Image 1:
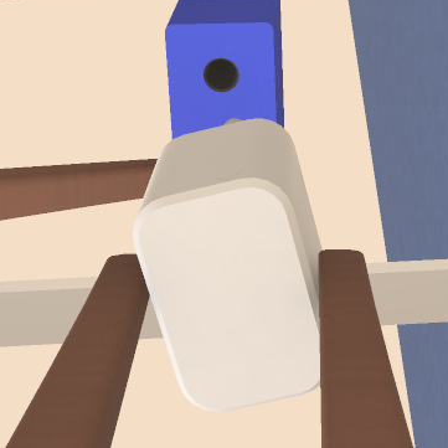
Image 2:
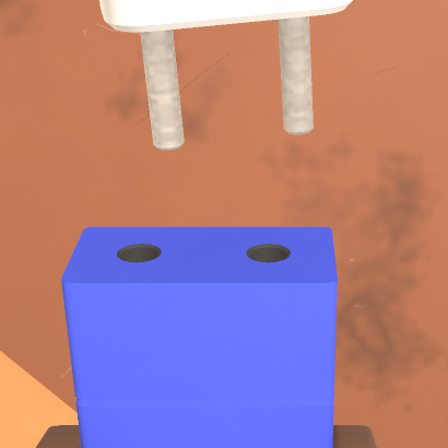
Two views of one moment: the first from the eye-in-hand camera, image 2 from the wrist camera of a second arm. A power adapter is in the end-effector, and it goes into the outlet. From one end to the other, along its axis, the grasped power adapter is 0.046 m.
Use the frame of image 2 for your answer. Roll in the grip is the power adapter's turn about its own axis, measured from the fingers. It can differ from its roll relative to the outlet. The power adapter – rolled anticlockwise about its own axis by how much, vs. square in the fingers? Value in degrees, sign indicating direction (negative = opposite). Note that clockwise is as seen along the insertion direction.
13
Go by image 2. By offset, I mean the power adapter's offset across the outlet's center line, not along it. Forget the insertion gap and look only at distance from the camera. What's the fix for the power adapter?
Move it toward the camera.
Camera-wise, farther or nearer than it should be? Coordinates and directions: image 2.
Farther
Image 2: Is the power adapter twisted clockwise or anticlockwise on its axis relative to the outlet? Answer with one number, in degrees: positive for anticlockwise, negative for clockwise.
13
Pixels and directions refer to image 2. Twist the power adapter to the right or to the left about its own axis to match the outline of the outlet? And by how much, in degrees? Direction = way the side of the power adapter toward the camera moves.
Left, 13°
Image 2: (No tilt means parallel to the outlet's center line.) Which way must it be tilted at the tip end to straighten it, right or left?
left
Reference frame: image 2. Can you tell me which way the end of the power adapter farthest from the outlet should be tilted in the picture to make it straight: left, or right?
Right
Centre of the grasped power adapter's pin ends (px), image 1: (249, 180)
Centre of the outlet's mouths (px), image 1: (223, 124)
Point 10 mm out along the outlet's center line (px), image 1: (219, 144)
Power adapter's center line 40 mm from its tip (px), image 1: (236, 282)
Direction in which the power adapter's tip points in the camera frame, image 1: [-0.01, -0.29, 0.96]
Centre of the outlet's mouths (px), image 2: (203, 252)
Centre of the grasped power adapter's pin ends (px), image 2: (234, 138)
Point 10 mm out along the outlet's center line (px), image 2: (201, 189)
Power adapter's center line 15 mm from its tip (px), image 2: (226, 33)
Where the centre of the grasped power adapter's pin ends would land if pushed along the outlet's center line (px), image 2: (237, 238)
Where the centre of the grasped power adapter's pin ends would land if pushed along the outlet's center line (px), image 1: (253, 146)
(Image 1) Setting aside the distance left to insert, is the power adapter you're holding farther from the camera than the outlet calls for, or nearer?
Farther
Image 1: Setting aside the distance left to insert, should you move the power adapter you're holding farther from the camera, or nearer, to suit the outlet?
Nearer
